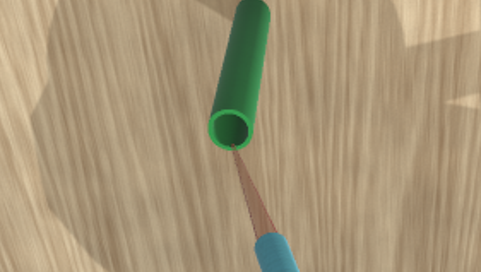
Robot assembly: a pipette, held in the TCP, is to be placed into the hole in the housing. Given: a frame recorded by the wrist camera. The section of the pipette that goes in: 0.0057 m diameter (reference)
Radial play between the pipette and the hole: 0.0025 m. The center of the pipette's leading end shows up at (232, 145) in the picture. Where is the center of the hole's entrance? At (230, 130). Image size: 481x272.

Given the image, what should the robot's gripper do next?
Tilt the pipette's rear end 14° left and 6° to the far side, pivoting on its leading end. Then slide it straight in.
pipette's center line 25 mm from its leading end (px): (248, 187)
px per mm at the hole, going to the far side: 3.1
